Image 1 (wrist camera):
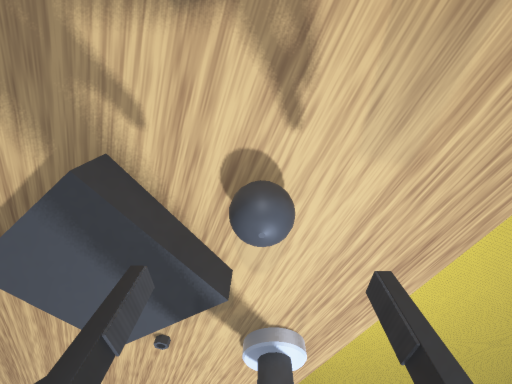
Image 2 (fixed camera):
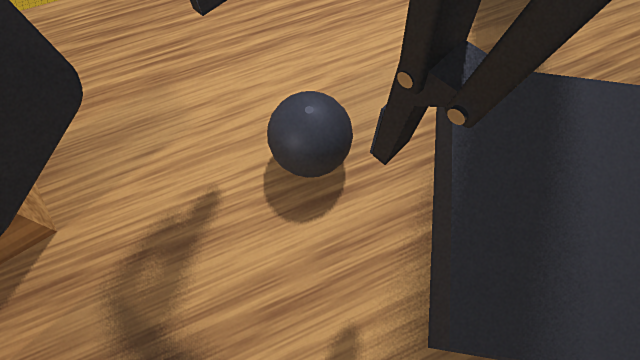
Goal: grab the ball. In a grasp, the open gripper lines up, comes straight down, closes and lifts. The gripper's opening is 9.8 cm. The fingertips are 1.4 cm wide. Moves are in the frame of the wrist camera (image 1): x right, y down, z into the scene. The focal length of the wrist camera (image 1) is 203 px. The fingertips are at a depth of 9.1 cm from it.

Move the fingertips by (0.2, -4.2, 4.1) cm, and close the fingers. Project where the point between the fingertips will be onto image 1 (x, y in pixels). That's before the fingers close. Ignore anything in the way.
(261, 188)

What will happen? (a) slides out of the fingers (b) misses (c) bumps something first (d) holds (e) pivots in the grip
a

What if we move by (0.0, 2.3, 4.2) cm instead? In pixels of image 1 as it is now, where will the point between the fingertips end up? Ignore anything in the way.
(258, 286)

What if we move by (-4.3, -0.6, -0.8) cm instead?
(154, 273)
